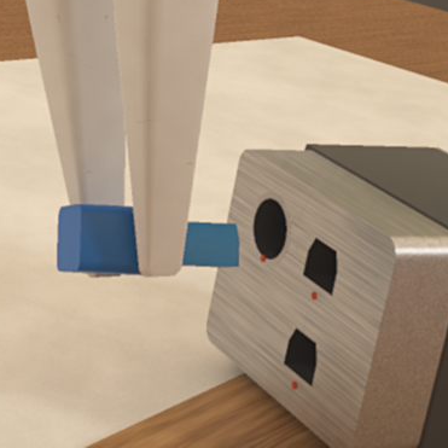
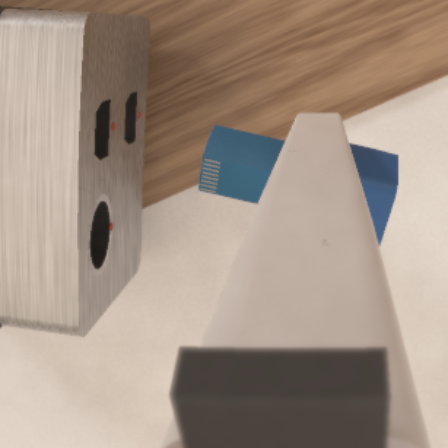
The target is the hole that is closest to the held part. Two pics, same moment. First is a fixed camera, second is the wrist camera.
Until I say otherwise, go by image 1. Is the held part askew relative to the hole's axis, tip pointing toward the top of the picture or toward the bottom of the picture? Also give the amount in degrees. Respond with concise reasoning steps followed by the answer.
Tip at (229, 245)
30 mm back along its center line: (112, 240)
If it were straight, that would be at (119, 246)
The difference has a component of 6.0 px toward the top of the picture
At about 4.22 px/mm, that's 6.0 / 4.22 = 1.4 mm
Its rear end leans asin(1.4 / 30) = 3° that way, so its tip points toward the bottom of the picture
So: 3 degrees down
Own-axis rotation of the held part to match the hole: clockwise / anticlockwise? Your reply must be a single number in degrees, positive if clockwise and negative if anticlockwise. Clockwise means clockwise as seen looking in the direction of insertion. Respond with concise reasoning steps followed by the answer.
Across its tip, its midline runs from (228, 267) to (229, 224)
Matched to the hole, that would run from (225, 265) to (232, 225)
So it's rolled about 23° anticlockwise
So: 23
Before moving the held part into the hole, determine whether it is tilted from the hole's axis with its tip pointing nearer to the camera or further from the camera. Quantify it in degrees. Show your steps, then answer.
If it were straight, the held part would be seen about 58° from end-on
It's seen about 66° from end-on
Its rear end leans 66 - 58 = 8° further from the camera, so its tip points nearer to the camera
So: 8 degrees nearer
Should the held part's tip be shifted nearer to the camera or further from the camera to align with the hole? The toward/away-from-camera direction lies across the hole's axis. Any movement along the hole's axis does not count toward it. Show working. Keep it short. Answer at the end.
Image 1: tip at (229, 245), hole at (321, 264)
Image 2: tip at (205, 160), hole at (102, 130)
Let g be the gap along the axis, d the offset away from image 1's camera, and s the offset downward in image 1
s ≈ -4.8 mm
In image 1 it looks 22.0 mm out along the axis: 0.82 g + 0.57 d = 22.0
In image 2 it looks 4.8 mm across the axis (down is positive): 0.86 d - 0.51 s = 4.8
Solving: g = 24.9 mm, d = 2.7 mm
So: nearer
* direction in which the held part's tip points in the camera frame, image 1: [0.96, 0.06, 0.26]
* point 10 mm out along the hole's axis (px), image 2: (144, 133)
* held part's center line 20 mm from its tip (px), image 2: (294, 181)
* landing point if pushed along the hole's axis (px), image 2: (97, 151)
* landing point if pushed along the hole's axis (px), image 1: (314, 245)
